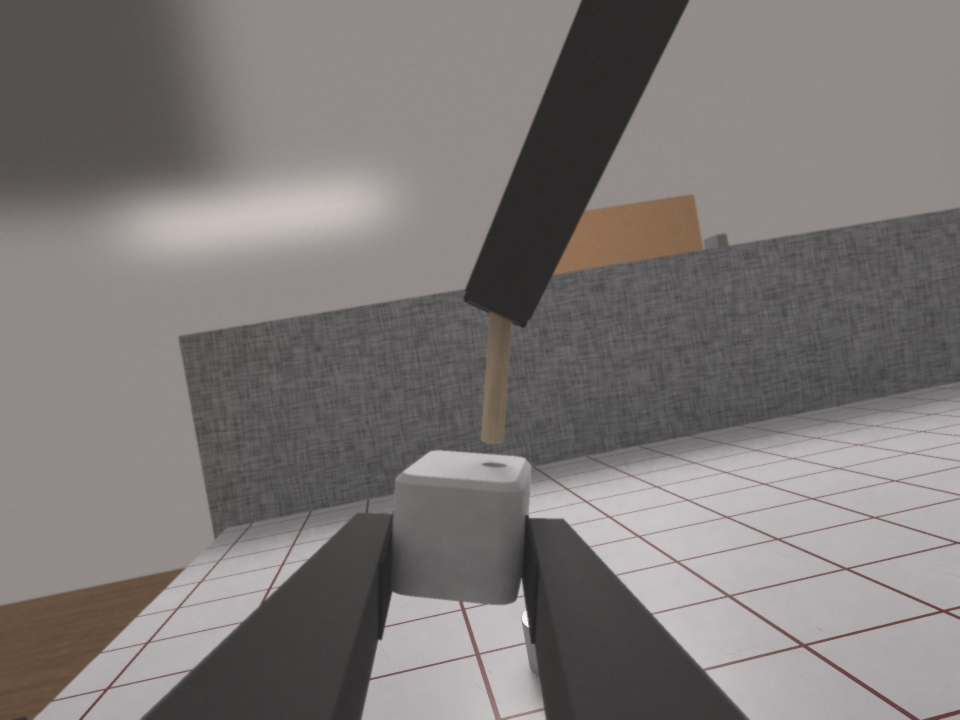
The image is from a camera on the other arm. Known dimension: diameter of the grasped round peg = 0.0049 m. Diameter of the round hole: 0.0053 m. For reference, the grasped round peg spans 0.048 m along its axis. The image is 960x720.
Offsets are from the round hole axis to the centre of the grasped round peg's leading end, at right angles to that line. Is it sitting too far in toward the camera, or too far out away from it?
Too far out away from it
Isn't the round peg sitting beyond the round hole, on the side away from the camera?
Yes
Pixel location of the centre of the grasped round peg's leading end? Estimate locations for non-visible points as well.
(492, 441)
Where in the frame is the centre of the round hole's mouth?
(494, 464)
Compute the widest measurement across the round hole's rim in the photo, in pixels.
26
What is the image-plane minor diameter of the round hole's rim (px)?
5
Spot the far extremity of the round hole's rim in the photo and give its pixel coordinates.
(494, 462)
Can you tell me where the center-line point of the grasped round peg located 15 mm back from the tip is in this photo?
(496, 373)
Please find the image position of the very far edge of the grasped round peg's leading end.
(492, 439)
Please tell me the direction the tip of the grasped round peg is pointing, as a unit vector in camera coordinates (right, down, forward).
[-0.07, 1.00, 0.06]
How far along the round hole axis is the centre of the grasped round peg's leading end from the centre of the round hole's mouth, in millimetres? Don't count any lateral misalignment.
3 mm
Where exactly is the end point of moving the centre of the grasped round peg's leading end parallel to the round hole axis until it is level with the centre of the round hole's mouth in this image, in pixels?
(491, 457)
